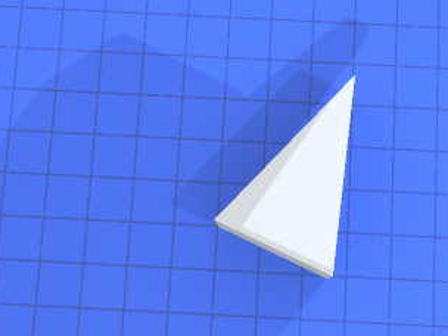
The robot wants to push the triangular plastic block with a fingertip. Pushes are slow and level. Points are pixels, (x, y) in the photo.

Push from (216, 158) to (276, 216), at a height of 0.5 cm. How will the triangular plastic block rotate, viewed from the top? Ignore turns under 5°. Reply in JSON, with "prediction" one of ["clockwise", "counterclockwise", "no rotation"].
{"prediction": "counterclockwise"}
